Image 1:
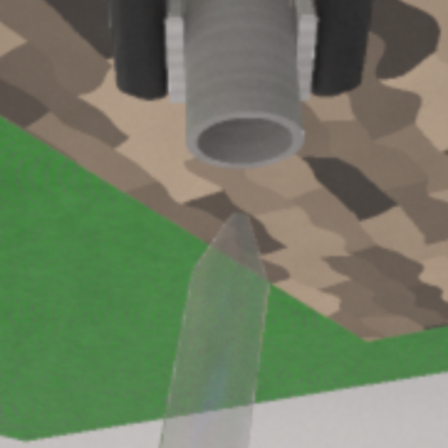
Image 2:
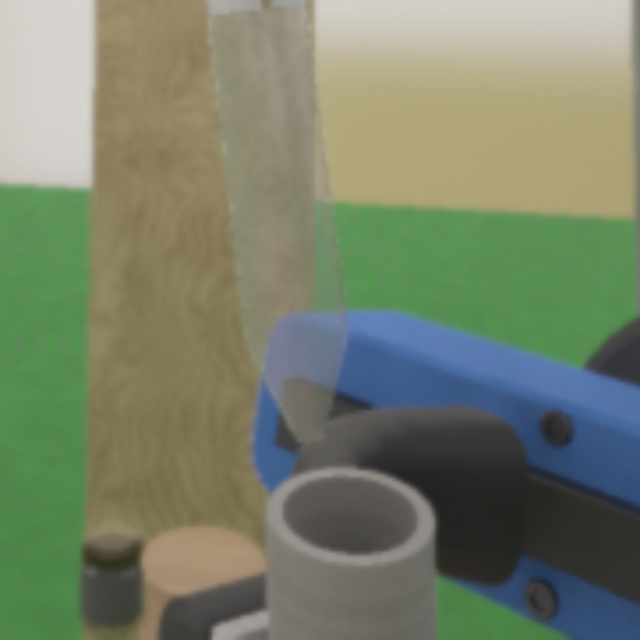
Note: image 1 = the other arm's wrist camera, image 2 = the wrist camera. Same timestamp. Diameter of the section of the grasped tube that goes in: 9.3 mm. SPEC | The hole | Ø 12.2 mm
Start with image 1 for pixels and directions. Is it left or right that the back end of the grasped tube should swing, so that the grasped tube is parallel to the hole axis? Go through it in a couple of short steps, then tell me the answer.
Tip at (240, 217)
20 mm back along its center line: (214, 378)
If it were straight, that would be at (247, 382)
The difference has a component of 32.8 px left
At about 8.97 px/mm, that's 32.8 / 8.97 = 3.7 mm
Its back end leans asin(3.7 / 20) = 11° that way, so its tip points right
Answer: right
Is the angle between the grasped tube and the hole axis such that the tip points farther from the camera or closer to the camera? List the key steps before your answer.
If it were straight, the grasped tube would be seen about 67° from end-on
It's seen about 64° from end-on
Its back end leans 67 - 64 = 3° closer to the camera, so its tip points farther from the camera
Answer: farther
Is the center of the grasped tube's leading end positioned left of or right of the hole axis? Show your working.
Tip at (240, 217), hole at (244, 141)
Gap along the axis ≈ 8.1 mm
Pushed straight in, it lands at (237, 159)
Its miss has a component of 8.3 px left
Scale that way ≈ 7.77 px/mm
Offset = 8.3 / 7.77 = 1.1 mm
Answer: left
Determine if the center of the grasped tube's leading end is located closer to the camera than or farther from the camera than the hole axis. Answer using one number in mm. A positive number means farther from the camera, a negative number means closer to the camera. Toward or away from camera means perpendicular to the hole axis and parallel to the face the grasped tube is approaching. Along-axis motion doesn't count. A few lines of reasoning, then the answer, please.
Image 1: tip at (240, 217), hole at (244, 141)
Image 2: tip at (309, 438), hole at (349, 513)
Let g be the gap along the axis, d the offset away from image 1's camera, and s the offset to the right in image 1
s ≈ -1.1 mm
In image 1 it looks 9.4 mm out along the axis: 0.88 g + 0.48 d = 9.4
In image 2 it looks 5.4 mm out along the axis: 0.87 g - 0.42 d - 0.26 s = 5.4
Solving: g = 8.1 mm, d = 4.7 mm
Answer: 4.7
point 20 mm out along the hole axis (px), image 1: (253, 297)
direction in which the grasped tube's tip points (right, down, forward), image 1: [0.17, -0.80, 0.58]
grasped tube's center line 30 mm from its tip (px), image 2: (266, 87)
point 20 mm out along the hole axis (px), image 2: (346, 286)
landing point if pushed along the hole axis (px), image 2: (311, 533)
